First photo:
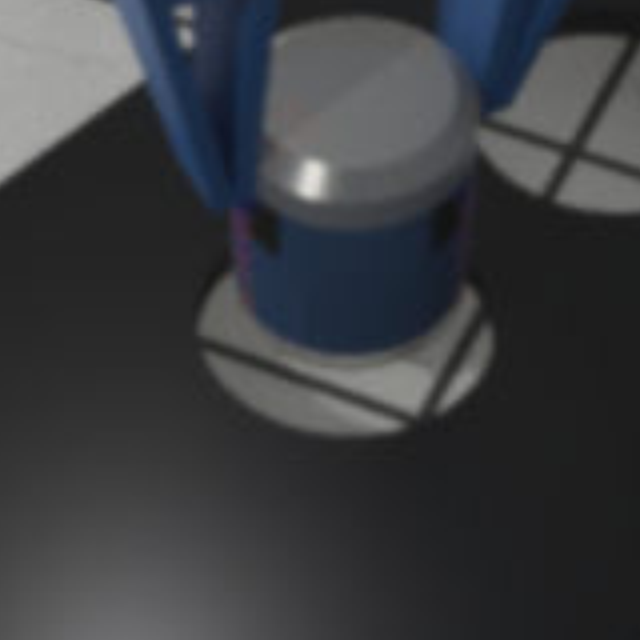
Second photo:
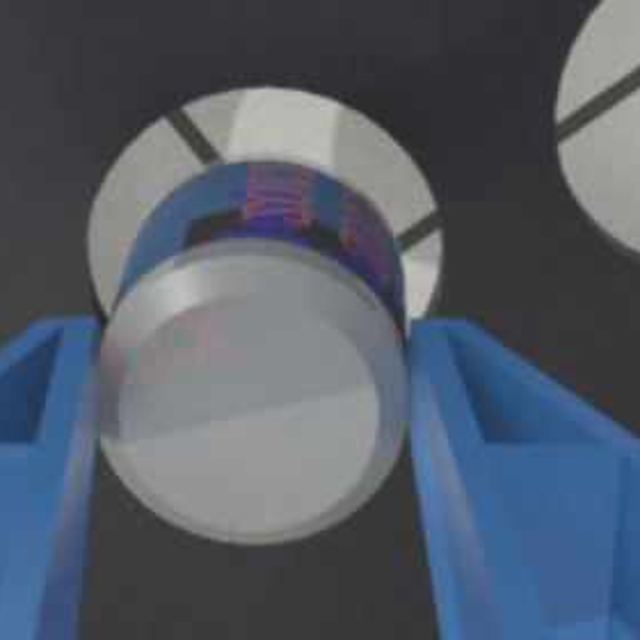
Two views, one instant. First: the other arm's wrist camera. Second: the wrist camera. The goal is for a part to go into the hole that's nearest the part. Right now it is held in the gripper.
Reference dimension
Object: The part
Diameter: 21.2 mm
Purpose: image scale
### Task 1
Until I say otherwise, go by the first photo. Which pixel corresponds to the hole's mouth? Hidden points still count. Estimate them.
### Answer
(346, 316)

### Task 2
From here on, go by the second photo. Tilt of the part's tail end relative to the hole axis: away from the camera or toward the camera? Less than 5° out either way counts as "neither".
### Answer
neither

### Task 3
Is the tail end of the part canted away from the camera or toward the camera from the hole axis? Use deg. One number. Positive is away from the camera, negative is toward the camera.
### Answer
0

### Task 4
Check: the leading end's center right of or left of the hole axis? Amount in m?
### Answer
0.0002 m right

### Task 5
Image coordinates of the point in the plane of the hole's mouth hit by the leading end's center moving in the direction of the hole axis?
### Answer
(266, 262)

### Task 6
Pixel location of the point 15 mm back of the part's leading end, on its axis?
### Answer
(256, 352)

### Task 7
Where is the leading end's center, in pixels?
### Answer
(266, 276)

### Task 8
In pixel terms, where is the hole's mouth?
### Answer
(264, 262)

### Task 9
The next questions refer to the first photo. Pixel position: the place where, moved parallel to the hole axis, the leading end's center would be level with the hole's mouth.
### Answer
(347, 315)

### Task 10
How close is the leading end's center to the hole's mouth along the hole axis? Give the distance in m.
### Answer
0.0032 m

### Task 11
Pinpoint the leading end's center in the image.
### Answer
(349, 292)

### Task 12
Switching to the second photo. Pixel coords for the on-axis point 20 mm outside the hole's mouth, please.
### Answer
(263, 361)

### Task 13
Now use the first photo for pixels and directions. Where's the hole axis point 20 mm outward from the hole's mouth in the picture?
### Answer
(357, 162)

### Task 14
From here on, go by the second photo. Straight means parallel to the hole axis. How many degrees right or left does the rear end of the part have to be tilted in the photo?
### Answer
3° right.

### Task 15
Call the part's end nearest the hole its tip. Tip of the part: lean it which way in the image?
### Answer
Left

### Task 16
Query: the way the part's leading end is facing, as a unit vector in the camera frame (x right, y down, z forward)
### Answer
[0.07, -0.40, 0.91]

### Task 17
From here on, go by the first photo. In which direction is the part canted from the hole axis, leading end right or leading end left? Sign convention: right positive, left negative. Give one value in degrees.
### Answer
2

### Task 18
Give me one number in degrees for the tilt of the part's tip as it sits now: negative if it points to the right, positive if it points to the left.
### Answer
-2°
